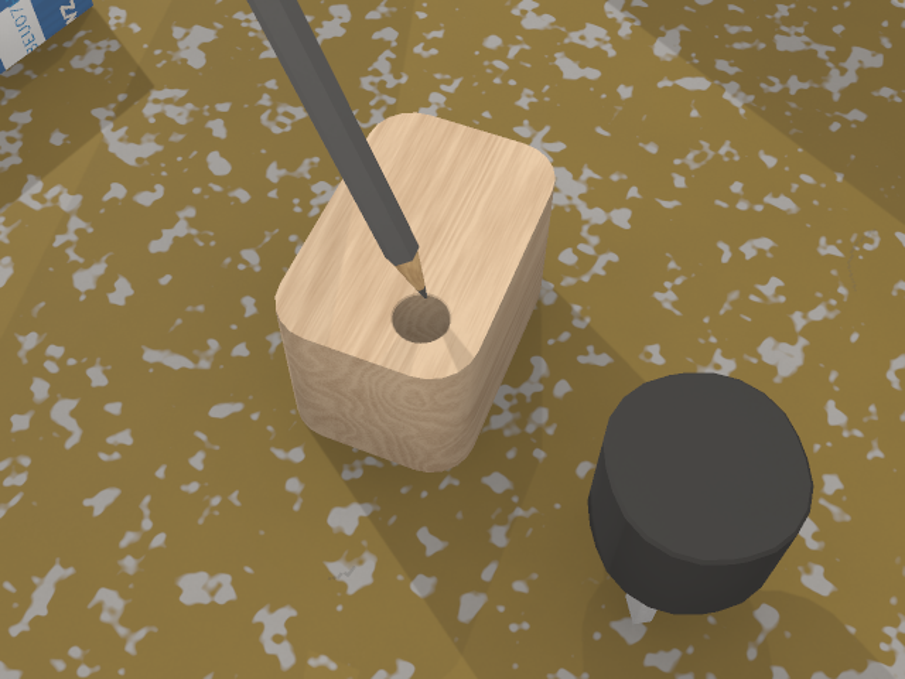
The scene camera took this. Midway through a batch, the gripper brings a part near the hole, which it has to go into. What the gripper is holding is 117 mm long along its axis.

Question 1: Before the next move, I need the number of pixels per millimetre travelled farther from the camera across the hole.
4.0

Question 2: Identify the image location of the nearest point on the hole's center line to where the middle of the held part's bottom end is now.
(421, 313)

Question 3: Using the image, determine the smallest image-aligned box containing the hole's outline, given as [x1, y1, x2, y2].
[392, 294, 450, 342]

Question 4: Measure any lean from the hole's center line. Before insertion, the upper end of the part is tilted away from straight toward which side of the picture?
Left

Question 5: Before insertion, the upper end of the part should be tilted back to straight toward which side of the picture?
Right

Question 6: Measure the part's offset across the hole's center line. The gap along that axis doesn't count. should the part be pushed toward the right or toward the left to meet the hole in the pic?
toward the left

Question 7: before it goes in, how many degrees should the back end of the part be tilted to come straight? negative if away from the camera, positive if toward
+6°

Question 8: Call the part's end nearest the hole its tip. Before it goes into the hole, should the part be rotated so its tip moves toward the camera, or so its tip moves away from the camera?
It should be rotated so its tip moves away from the camera.

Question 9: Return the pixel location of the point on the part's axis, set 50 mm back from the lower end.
(332, 118)

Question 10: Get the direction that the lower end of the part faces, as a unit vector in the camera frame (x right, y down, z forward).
[0.30, 0.59, 0.75]

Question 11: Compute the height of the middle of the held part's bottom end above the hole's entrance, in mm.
2 mm

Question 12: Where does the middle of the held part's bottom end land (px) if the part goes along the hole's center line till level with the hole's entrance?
(425, 301)

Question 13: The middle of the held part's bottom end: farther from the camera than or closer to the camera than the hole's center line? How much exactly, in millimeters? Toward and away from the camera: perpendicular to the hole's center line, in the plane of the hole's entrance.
Farther, 4 mm

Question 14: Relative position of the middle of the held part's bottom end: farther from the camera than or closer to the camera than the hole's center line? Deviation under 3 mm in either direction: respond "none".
Farther

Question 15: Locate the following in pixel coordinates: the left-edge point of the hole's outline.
(392, 318)

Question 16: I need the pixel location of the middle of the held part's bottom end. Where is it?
(425, 297)

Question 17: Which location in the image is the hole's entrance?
(421, 317)
